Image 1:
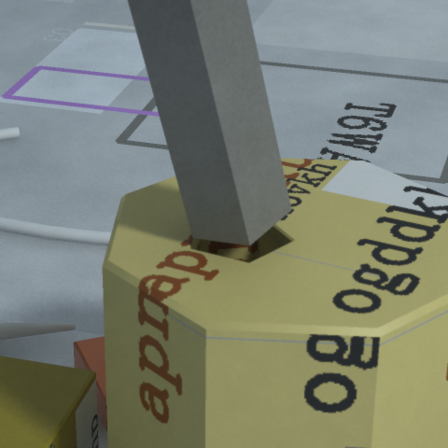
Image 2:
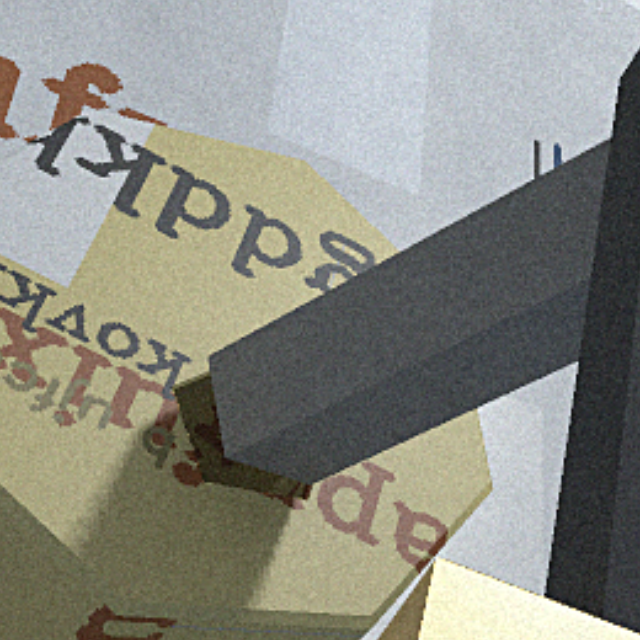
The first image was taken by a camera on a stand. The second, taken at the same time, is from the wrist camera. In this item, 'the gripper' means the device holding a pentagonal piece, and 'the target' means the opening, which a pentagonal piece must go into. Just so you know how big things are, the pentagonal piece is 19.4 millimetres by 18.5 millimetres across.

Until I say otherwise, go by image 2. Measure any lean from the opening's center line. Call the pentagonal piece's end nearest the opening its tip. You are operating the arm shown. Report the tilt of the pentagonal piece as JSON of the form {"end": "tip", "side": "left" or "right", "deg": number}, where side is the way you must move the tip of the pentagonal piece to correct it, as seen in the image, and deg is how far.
{"end": "tip", "side": "right", "deg": 16.0}
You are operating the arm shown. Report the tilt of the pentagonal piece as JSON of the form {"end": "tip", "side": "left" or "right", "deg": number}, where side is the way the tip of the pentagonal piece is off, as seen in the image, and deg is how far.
{"end": "tip", "side": "left", "deg": 16.0}
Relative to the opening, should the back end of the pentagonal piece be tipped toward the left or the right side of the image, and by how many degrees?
Toward the left side, 16.0 degrees
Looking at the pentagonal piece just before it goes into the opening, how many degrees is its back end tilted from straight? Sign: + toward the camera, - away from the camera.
+2.2°
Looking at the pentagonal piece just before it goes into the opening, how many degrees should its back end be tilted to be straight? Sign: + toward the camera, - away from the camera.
-2.2°
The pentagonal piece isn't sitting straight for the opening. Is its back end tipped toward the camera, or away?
Toward
